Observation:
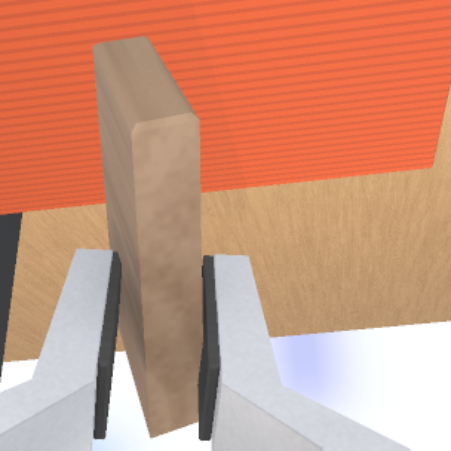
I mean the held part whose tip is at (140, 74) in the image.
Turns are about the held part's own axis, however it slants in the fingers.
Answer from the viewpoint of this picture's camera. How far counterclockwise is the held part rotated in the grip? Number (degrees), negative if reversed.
+17
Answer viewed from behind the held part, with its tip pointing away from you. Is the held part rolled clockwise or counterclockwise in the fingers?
Clockwise
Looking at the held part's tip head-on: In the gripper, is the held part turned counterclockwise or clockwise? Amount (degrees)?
Counterclockwise, 17°
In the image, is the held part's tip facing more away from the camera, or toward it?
Toward
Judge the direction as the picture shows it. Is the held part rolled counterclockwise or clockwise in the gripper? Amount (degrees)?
Counterclockwise, 17°
